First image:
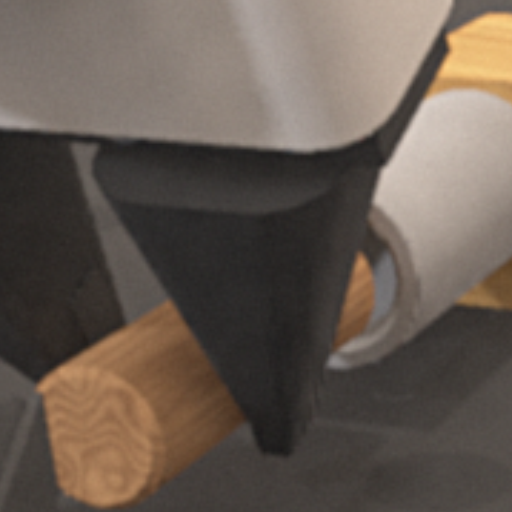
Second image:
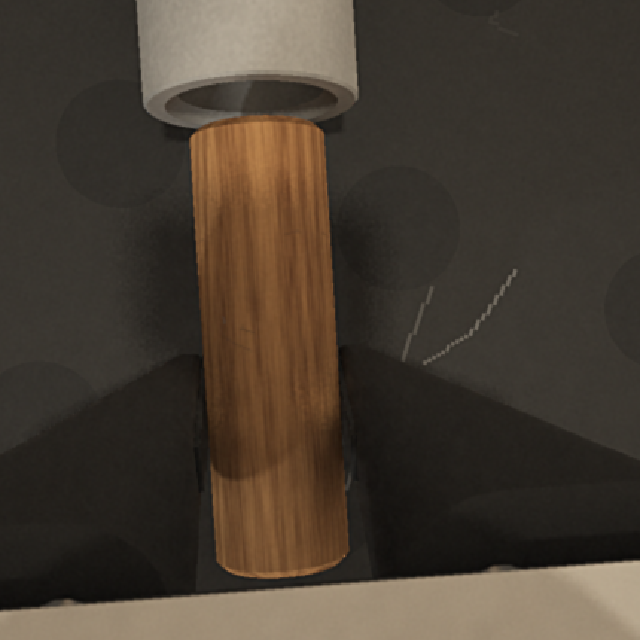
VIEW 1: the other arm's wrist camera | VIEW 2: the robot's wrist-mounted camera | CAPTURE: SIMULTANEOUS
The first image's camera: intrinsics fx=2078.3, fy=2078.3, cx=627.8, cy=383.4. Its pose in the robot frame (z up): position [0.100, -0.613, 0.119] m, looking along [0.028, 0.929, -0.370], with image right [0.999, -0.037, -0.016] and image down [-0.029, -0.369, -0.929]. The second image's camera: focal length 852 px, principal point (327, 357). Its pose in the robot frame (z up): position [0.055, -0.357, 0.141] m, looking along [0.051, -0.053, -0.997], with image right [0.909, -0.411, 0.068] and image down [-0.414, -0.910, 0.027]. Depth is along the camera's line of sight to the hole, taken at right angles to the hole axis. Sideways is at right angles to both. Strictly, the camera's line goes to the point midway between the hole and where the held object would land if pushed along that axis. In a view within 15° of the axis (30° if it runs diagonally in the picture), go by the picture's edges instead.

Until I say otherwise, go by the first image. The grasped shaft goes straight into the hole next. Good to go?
Yes. It's lined up and straight, so slide it straight in.
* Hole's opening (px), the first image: (327, 275)
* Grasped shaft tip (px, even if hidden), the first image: (319, 283)
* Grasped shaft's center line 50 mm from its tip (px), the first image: (133, 412)
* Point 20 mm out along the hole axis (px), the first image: (261, 321)
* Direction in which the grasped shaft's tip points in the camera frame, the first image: [0.32, -0.36, 0.88]
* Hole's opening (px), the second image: (252, 106)
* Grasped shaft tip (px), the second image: (256, 130)
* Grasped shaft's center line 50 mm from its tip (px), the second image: (279, 492)
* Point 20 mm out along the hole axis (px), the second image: (261, 252)
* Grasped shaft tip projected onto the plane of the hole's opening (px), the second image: (255, 106)
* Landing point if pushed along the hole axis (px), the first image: (330, 276)
